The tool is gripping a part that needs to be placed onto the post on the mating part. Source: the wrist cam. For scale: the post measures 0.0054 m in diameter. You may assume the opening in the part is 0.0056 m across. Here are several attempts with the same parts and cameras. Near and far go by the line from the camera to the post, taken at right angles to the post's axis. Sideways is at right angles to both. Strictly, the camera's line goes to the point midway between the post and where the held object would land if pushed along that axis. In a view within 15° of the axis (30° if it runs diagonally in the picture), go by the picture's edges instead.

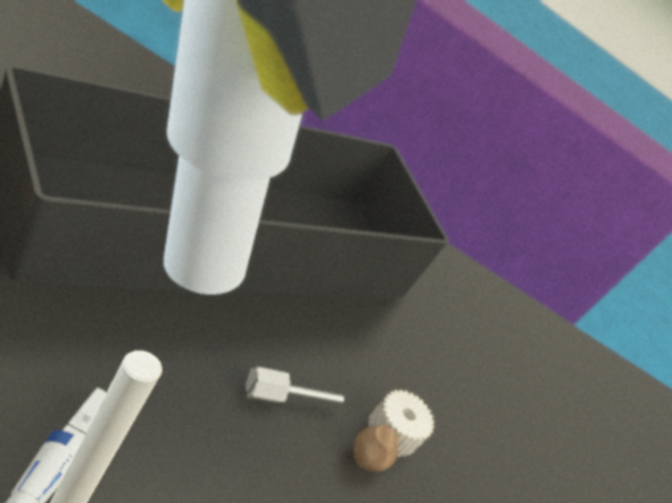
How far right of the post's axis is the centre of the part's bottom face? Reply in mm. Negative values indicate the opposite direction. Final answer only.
1
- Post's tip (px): (143, 365)
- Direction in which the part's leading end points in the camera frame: [-0.34, 0.66, 0.68]

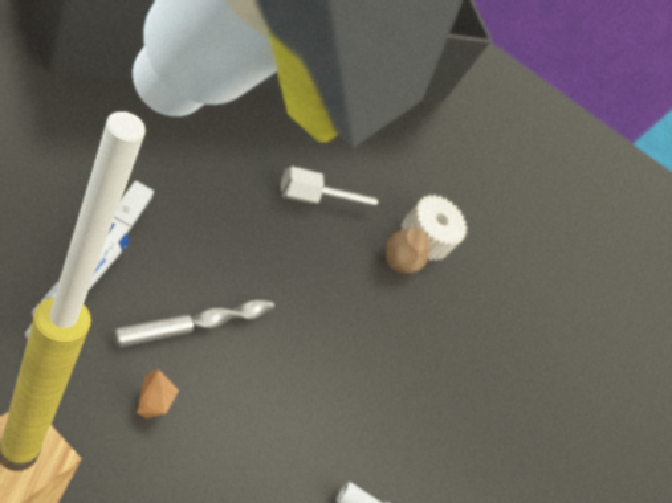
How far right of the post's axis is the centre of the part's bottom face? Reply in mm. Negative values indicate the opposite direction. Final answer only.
4
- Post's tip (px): (126, 125)
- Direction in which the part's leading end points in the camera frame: [-0.48, -0.07, 0.87]

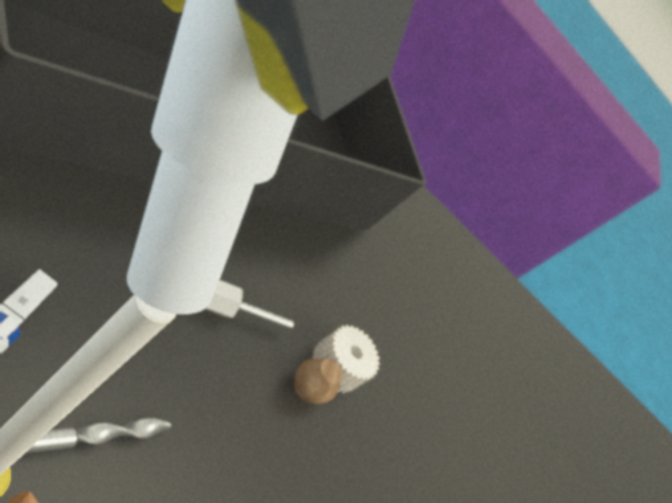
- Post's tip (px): (158, 302)
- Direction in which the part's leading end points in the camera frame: [-0.42, 0.74, 0.52]

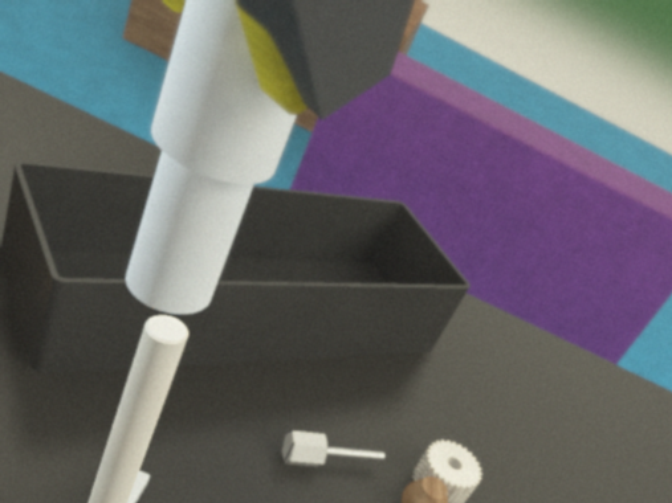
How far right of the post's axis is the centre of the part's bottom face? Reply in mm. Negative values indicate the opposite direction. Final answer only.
-1
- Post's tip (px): (167, 327)
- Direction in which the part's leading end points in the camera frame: [-0.43, 0.74, 0.52]
